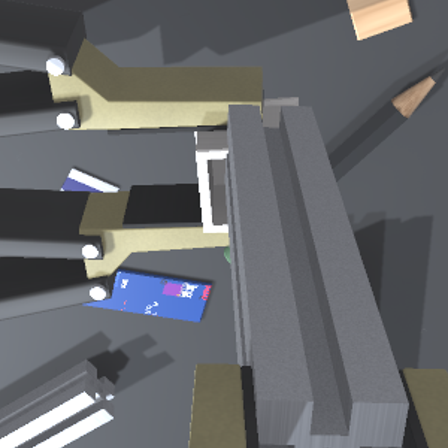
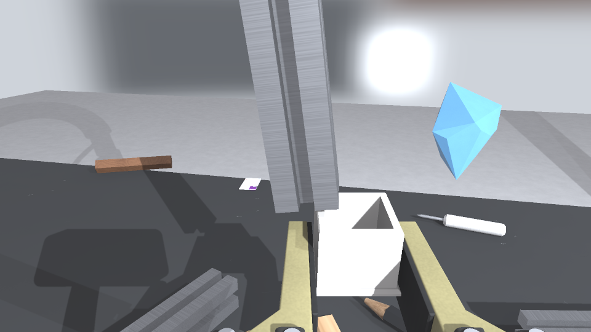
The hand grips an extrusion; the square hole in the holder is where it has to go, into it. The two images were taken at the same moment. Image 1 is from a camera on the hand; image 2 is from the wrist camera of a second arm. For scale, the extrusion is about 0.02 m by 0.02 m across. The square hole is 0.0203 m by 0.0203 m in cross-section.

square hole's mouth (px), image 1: [249, 191]
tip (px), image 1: [267, 144]
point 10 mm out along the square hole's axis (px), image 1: [249, 213]
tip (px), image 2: [309, 196]
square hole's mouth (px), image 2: [355, 210]
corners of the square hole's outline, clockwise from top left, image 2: [322, 195], [380, 195], [393, 228], [327, 228]
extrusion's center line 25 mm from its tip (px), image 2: [300, 125]
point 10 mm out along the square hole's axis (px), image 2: [357, 183]
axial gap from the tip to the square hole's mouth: 2.4 mm
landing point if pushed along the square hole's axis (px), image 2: [309, 202]
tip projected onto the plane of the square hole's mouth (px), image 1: [267, 139]
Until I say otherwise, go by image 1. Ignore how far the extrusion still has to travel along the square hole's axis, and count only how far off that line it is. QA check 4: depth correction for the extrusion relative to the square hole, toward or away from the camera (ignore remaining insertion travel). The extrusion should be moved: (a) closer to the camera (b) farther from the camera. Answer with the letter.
b
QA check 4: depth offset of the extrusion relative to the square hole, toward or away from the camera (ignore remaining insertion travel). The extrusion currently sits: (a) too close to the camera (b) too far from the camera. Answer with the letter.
a
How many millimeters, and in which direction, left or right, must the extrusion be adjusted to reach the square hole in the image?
5.1 mm, left
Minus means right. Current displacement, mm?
-5.1 mm
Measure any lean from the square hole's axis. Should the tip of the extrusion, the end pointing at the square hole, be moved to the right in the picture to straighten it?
Yes
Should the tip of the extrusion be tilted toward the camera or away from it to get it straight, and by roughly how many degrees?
Toward the camera, 8°
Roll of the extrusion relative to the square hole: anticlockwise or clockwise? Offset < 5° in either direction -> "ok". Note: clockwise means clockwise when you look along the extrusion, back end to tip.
clockwise
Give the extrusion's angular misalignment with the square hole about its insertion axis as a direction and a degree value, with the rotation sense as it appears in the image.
clockwise 6 deg
